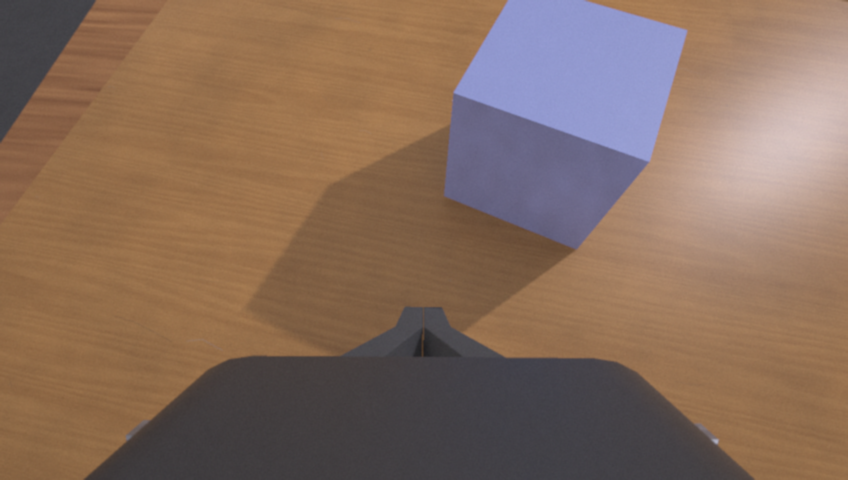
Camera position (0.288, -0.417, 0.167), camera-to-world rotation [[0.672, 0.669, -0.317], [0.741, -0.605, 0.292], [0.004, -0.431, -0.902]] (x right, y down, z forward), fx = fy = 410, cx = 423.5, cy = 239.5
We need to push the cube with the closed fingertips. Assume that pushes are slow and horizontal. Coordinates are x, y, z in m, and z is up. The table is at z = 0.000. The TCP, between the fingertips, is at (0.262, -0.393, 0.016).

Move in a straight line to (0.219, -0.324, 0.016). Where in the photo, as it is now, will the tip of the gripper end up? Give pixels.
(472, 157)

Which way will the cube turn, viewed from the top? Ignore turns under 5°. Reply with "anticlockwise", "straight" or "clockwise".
clockwise
